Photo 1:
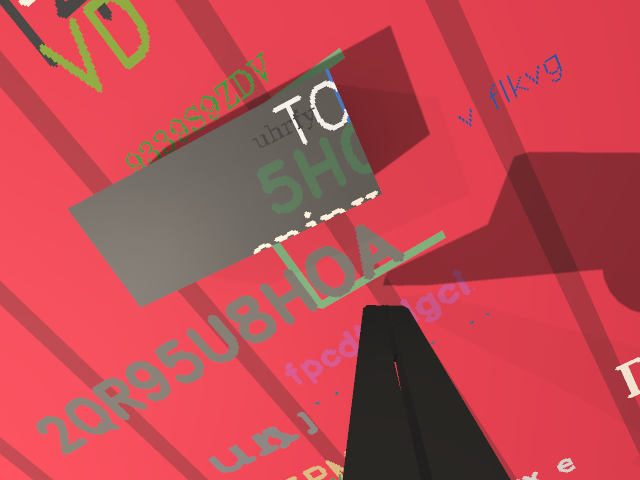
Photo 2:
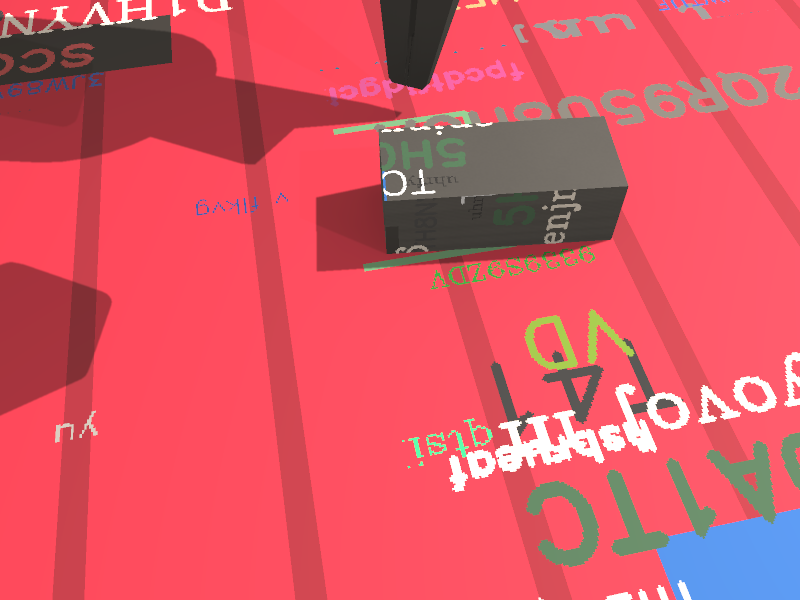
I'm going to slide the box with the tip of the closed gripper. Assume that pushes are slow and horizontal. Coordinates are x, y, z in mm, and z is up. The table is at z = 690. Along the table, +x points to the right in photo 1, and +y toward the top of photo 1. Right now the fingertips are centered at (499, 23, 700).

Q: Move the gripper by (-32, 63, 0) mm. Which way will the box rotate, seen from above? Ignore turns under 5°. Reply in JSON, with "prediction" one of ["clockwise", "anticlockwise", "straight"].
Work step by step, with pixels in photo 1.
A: The push goes from (384, 309) to (270, 88).
In photo 1, it goes mostly up.
The center of mass is at (235, 192).
The push's line passes right of the center of mass.
Pushing up, right of the center of mass, turns it counterclockwise.
Answer: {"prediction": "anticlockwise"}
